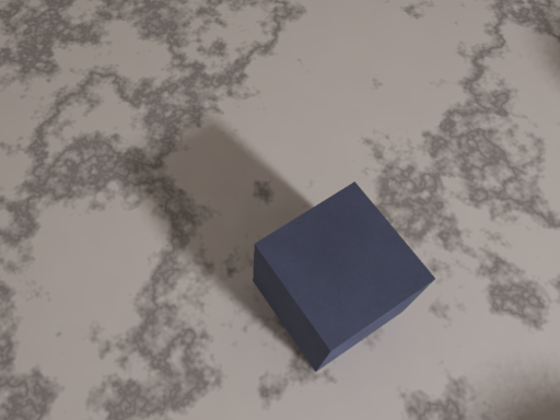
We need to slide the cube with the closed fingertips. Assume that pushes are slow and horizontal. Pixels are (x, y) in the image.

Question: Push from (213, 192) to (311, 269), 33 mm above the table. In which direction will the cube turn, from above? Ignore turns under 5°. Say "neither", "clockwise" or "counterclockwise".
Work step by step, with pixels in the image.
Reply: In the image, it goes mostly right.
The center of mass is at (334, 280). Projected to the push's height, it's at (337, 274).
The push's line passes below the center of mass.
Pushing right, below the center of mass, turns it counterclockwise.
Answer: counterclockwise
